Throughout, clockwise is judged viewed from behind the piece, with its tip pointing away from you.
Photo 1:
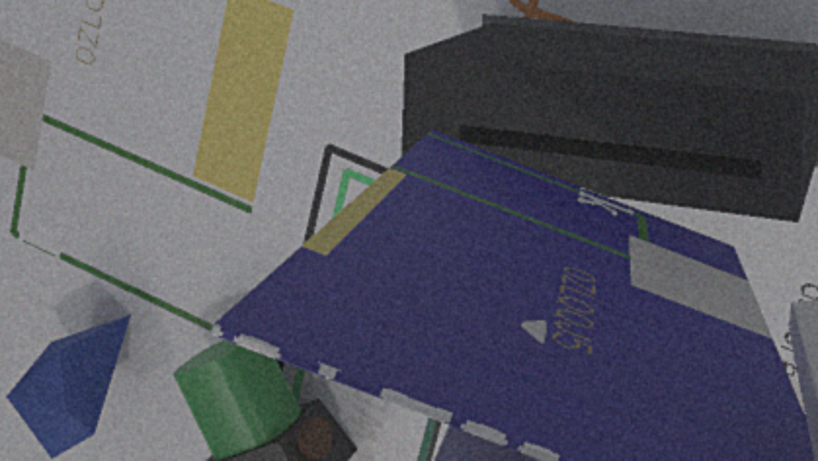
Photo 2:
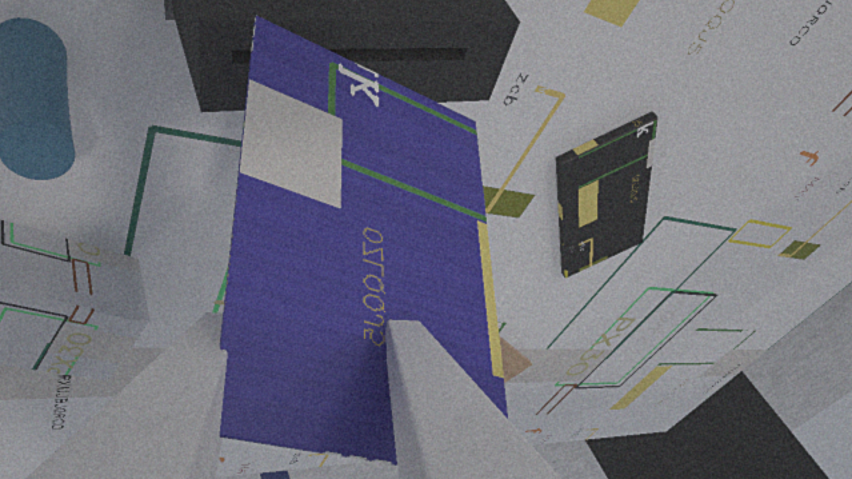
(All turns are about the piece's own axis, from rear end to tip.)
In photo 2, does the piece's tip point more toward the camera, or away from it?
Away
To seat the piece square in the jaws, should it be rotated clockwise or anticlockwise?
Anticlockwise
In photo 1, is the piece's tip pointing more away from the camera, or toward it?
Away
